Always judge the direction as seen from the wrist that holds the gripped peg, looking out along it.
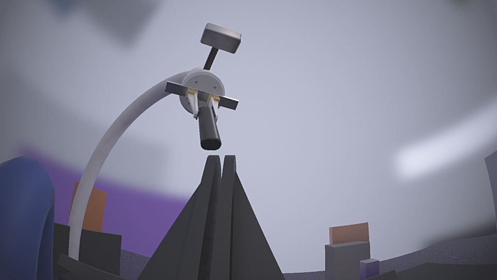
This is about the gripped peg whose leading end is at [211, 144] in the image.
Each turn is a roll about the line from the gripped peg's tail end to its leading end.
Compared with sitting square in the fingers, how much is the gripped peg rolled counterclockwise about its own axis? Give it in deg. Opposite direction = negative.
-11

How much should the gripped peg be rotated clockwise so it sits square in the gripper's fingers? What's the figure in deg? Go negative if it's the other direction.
-11
